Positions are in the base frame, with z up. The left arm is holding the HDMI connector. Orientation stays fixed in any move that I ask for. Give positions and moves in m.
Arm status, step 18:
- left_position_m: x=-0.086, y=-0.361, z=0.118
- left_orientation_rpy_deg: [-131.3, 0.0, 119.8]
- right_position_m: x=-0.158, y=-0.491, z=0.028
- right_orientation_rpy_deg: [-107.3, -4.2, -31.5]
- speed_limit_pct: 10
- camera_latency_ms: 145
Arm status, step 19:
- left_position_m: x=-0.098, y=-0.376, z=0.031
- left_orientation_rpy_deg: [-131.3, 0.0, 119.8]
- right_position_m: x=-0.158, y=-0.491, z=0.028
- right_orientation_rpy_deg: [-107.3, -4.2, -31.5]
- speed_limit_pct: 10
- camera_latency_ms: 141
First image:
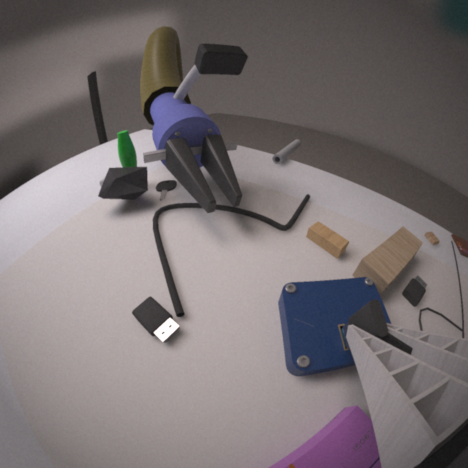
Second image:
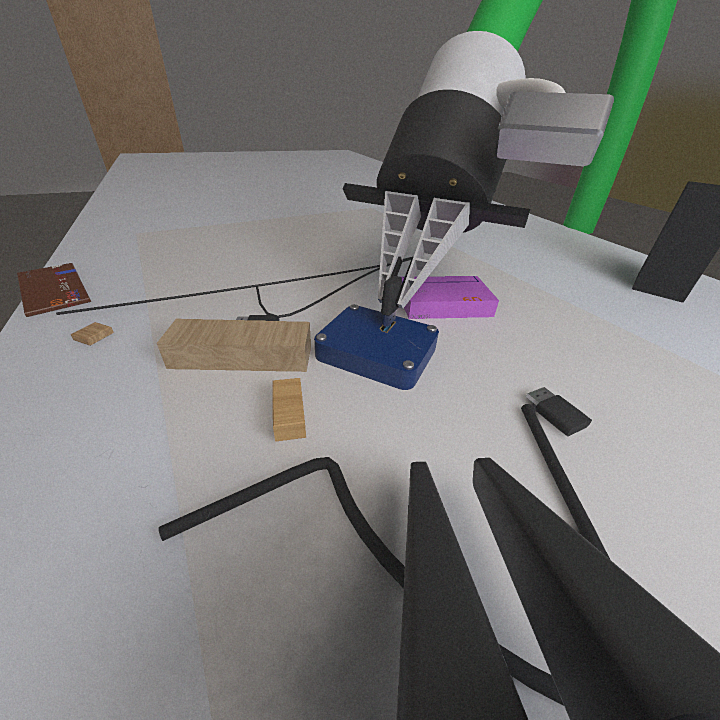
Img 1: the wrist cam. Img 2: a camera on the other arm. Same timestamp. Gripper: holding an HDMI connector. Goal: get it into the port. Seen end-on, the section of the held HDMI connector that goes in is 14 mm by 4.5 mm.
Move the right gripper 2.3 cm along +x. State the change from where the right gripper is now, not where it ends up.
x=0.023, y=0.000, z=0.000
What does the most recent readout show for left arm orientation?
[-131.3, 0.0, 119.8]
